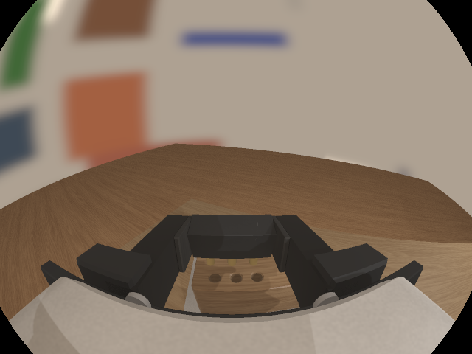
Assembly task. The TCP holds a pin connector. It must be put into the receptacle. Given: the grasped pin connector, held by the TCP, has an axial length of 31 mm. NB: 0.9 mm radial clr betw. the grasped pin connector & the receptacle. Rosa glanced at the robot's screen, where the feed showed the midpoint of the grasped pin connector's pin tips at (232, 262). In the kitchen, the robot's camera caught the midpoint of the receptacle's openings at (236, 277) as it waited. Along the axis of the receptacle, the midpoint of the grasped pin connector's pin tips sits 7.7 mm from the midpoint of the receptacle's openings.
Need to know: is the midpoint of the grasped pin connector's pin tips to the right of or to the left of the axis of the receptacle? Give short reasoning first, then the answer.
Bottom at (232, 262), receptacle at (236, 277)
Gap along the axis ≈ 7.7 mm
Pushed straight in, it lands at (231, 270)
Its miss has a component of 4.4 px left
Scale that way ≈ 1.73 px/mm
Offset = 4.4 / 1.73 = 2.5 mm
So: Left
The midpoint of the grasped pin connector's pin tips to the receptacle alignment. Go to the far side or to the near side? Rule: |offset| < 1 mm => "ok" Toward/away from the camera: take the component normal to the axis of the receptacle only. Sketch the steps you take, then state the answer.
Bottom at (232, 262), receptacle at (236, 277)
Gap along the axis ≈ 7.7 mm
Pushed straight in, it lands at (231, 270)
Its miss has a component of 6.7 px to the far side
Scale that way ≈ 1.33 px/mm
Offset = 6.7 / 1.33 = 5.0 mm
So: Near side
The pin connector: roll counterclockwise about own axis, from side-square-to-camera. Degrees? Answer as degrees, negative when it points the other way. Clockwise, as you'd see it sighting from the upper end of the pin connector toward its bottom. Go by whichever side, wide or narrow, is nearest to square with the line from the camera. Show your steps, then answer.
Across its bottom, its midline runs from (206, 262) to (257, 262)
Square to the camera, that would run from (206, 262) to (257, 262)
So it's rolled about 0°
So: 0
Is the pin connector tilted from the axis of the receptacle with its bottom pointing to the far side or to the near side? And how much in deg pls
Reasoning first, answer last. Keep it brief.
If it were straight, the pin connector would be seen about 40° from end-on
It's seen about 32° from end-on
Its upper end leans 40 - 32 = 8° to the near side, so its bottom points to the far side
So: Far side, 8 degrees
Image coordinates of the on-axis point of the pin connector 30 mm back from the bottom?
(232, 226)
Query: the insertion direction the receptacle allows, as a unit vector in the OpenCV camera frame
[-0.01, 0.93, 0.36]
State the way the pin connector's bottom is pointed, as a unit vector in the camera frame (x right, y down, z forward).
[0.00, 0.87, 0.49]
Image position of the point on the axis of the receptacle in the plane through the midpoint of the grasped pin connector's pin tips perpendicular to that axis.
(236, 269)
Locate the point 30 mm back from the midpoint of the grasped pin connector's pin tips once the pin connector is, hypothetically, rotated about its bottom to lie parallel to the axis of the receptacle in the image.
(232, 220)
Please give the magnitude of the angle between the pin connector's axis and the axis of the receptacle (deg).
8 degrees
